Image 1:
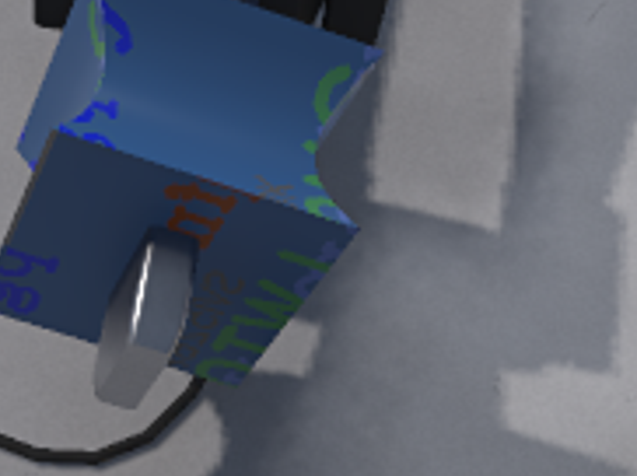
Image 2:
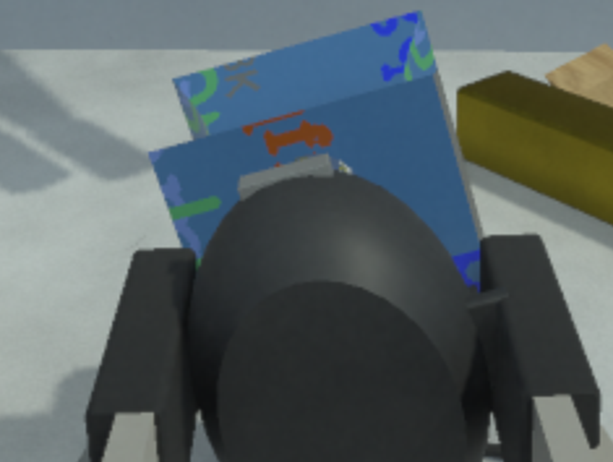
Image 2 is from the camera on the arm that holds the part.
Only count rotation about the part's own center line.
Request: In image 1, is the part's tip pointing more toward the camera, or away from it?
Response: Toward

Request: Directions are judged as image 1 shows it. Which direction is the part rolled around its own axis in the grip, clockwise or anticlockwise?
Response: Clockwise

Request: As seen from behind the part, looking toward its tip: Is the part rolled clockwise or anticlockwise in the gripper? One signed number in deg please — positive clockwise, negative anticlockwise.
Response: -14
